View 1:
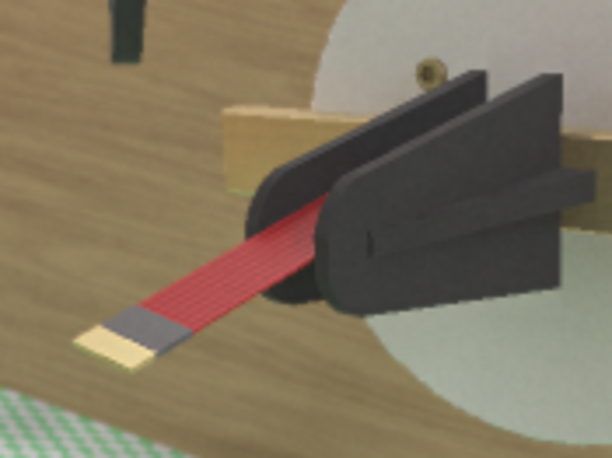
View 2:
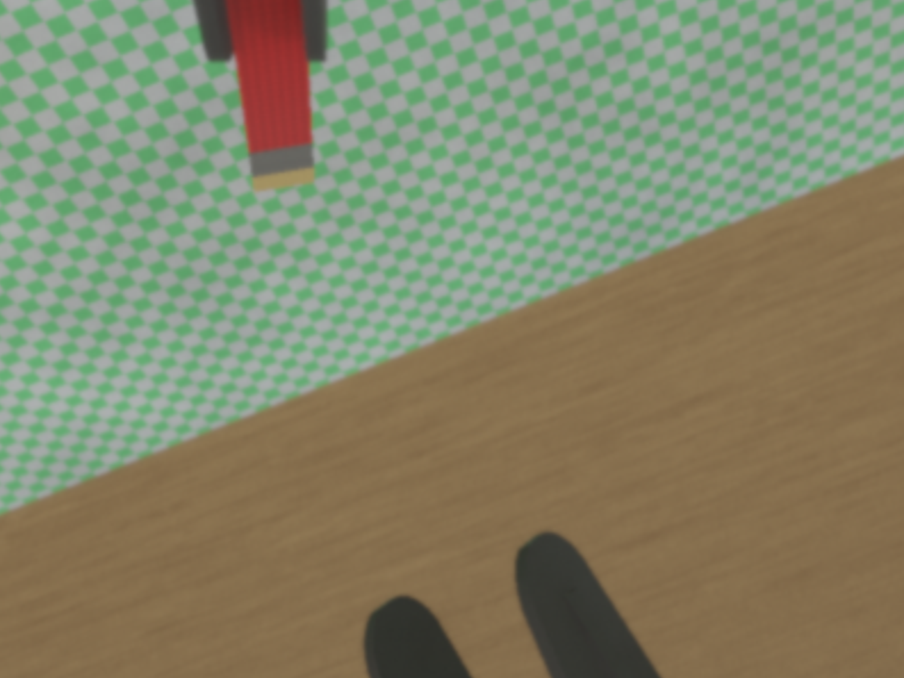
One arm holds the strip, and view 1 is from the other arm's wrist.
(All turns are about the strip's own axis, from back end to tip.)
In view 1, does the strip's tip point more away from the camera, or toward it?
Toward
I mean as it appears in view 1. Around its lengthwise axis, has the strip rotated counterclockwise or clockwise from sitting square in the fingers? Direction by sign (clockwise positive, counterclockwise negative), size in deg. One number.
12
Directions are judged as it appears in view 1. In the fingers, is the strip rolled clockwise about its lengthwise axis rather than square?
Yes
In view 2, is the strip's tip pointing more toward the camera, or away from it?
Away
